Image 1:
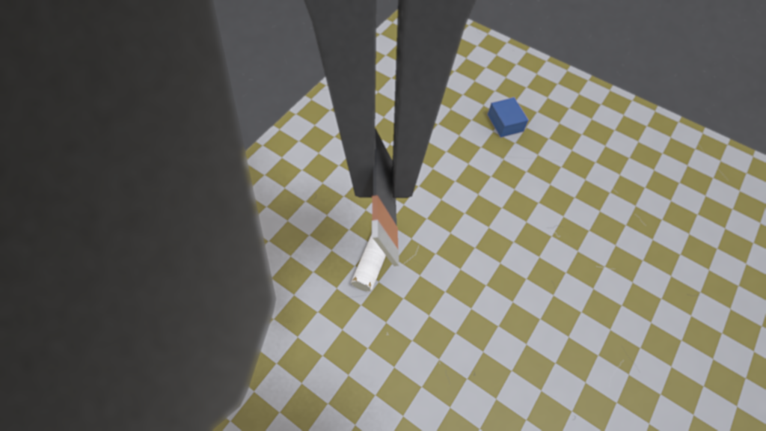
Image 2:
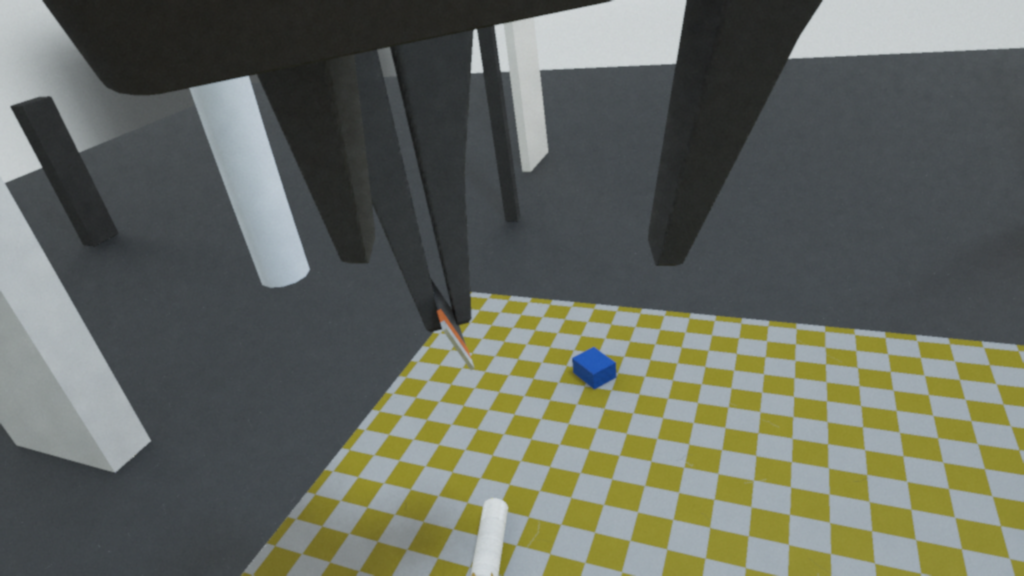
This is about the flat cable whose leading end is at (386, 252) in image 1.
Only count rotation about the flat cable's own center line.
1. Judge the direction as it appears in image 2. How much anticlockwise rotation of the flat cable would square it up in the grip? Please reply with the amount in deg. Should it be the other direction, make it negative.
-18

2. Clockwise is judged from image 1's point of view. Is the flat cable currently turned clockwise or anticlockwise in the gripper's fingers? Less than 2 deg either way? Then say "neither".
Anticlockwise
